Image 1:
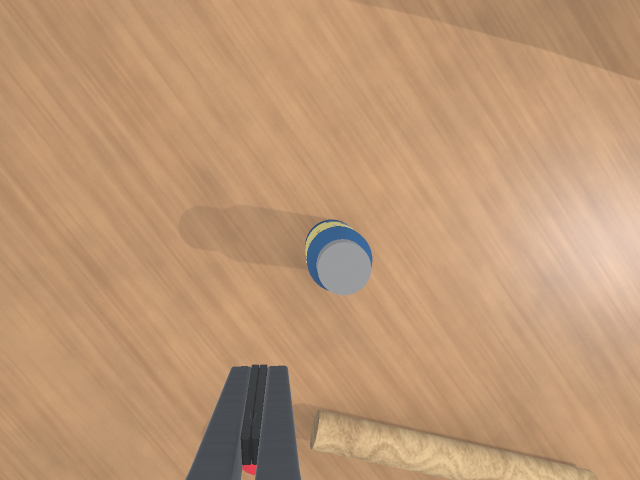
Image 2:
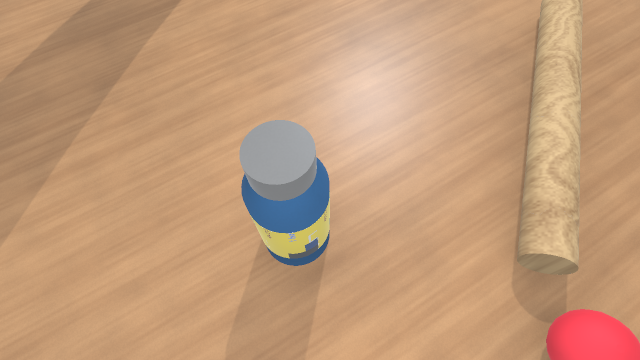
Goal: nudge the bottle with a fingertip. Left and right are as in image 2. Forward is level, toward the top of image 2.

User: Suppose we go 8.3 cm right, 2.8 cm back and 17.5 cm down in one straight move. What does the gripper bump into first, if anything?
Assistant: Nothing
